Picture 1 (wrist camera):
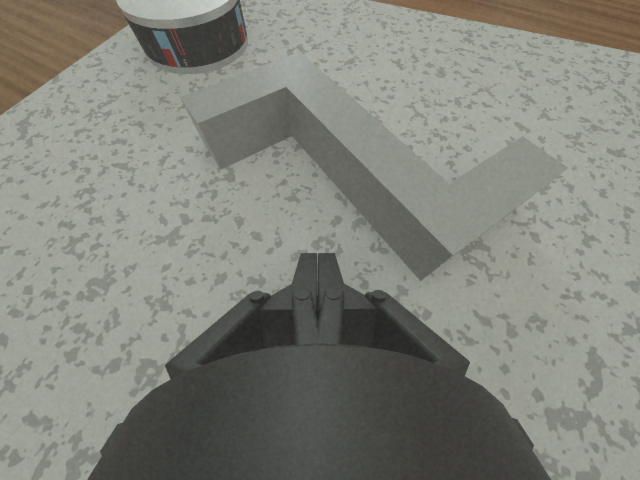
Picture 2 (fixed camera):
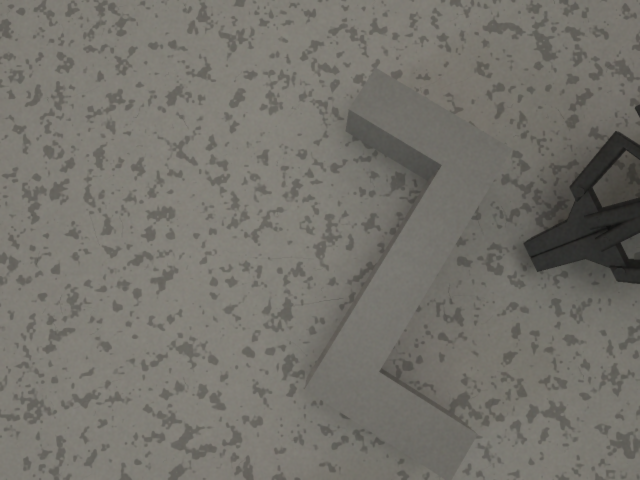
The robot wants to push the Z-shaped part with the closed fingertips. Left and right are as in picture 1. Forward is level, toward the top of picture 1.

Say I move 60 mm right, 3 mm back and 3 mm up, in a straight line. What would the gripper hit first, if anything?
The Z-shaped part
